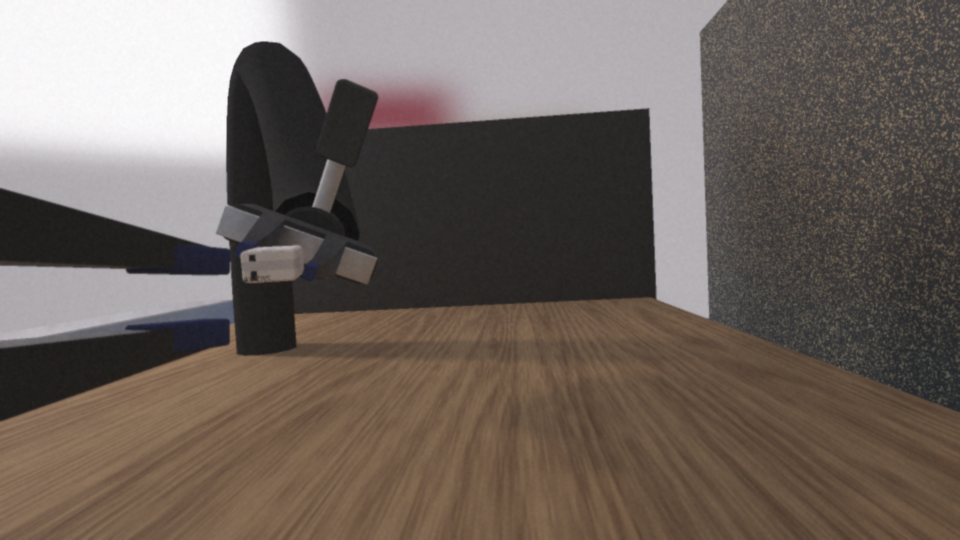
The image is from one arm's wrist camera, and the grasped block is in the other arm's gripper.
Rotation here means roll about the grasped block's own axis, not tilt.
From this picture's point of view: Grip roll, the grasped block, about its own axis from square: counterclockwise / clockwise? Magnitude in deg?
Counterclockwise, 23°
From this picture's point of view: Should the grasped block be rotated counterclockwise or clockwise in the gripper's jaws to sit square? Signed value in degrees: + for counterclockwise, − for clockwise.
-23
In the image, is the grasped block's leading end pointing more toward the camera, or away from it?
Toward
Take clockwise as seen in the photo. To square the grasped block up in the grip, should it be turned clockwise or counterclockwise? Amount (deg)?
Clockwise, 23°
